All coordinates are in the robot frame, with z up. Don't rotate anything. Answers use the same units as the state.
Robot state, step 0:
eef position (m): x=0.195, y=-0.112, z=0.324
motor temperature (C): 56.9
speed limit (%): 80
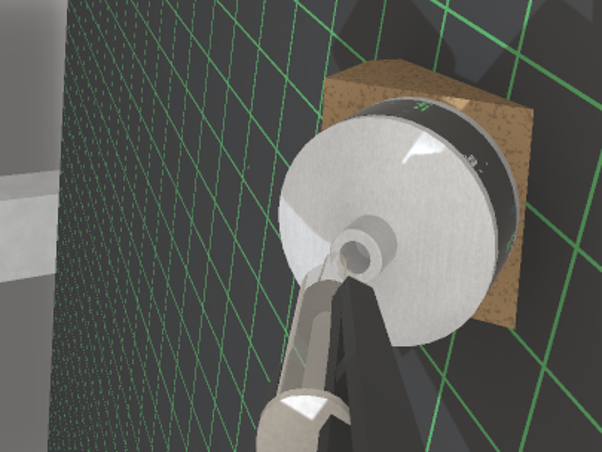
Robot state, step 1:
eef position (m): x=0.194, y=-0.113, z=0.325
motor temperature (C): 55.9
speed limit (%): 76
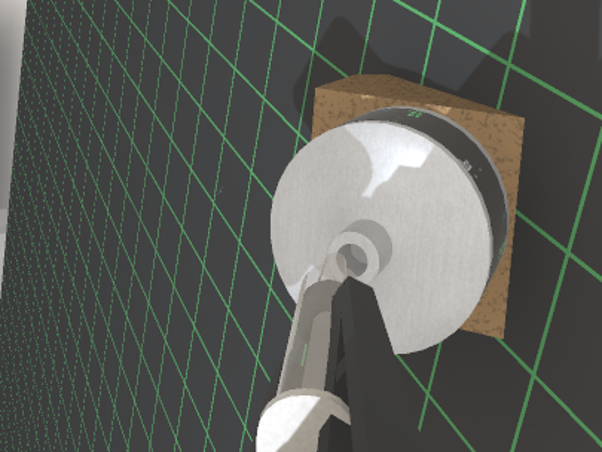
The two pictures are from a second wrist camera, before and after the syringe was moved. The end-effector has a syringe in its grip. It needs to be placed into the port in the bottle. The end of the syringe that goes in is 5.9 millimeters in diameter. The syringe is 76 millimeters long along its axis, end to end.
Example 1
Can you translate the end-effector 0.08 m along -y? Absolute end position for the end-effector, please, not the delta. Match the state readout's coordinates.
x=0.194, y=-0.193, z=0.325

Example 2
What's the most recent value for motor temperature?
55.9 C

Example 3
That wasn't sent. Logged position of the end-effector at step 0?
x=0.195, y=-0.112, z=0.324
